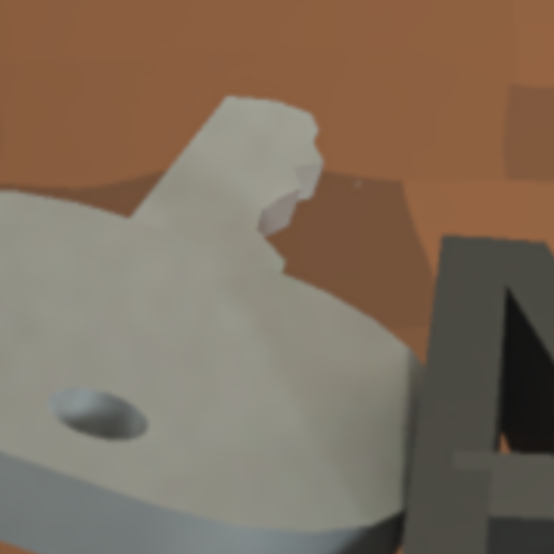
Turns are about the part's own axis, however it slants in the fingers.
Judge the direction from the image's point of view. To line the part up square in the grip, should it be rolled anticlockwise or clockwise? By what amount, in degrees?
anticlockwise, 18°
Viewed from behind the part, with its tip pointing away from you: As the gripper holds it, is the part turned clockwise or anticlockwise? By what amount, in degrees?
clockwise, 18°
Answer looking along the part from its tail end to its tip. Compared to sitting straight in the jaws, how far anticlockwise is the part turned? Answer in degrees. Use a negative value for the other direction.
-18
